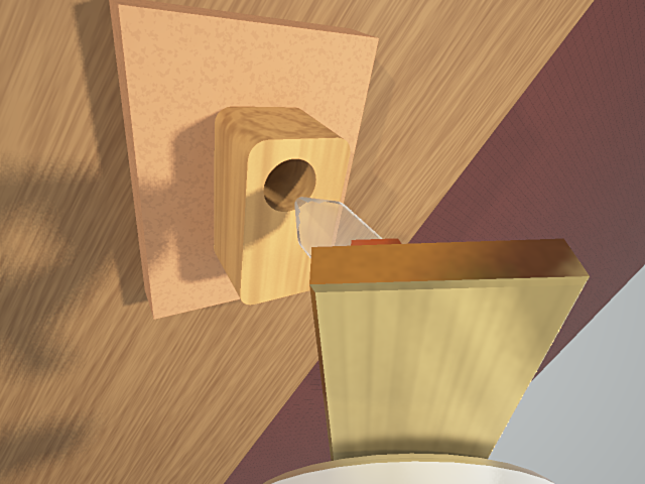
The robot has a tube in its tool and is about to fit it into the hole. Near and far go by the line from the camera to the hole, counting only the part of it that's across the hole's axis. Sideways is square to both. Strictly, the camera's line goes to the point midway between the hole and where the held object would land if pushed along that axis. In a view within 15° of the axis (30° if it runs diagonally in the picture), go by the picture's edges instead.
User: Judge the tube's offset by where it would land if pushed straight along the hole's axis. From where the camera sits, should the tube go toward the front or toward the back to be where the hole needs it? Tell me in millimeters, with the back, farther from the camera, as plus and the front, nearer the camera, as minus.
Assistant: -5 mm

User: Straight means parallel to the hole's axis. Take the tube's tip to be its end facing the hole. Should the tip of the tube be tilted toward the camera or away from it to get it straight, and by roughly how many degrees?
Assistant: Toward the camera, 2.0°

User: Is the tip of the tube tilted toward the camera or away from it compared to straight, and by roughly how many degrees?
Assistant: Away from the camera, 2.0°

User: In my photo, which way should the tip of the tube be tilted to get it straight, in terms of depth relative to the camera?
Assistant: Toward the camera
